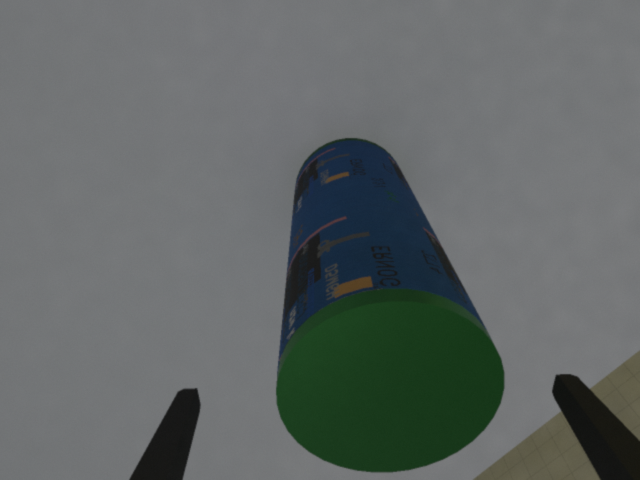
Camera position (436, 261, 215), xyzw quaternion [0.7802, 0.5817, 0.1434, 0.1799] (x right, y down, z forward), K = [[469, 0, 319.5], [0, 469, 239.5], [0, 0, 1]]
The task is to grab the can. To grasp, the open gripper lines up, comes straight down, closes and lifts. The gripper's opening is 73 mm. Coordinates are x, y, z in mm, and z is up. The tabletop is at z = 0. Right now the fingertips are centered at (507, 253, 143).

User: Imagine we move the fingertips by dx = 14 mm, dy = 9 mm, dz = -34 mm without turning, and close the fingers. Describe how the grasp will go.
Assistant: It's held firmly, and lifts cleanly.
